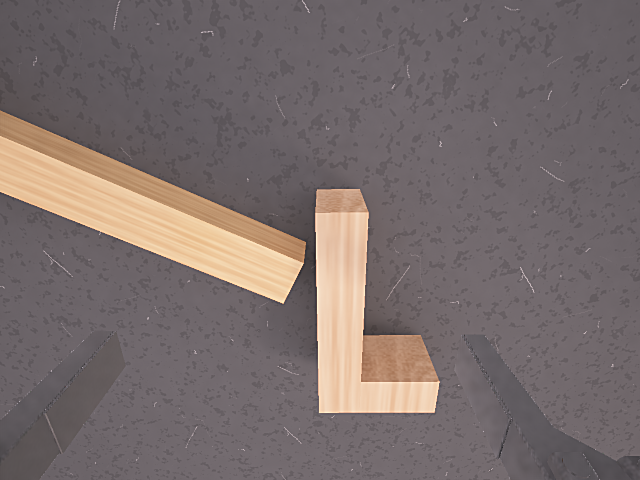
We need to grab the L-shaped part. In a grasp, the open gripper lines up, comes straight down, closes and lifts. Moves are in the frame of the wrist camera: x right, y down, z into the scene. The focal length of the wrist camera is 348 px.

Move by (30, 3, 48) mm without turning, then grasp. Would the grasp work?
Yes.

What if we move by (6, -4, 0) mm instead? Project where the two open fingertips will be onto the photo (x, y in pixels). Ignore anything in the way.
(141, 334) and (477, 338)

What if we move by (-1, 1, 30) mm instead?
(161, 328) and (426, 330)

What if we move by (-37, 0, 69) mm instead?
(126, 306) and (332, 308)

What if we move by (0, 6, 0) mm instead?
(121, 366) and (457, 370)

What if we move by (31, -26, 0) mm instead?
(219, 268) and (555, 271)

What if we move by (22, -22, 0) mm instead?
(191, 281) and (527, 284)

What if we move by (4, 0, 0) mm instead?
(133, 348) and (469, 352)
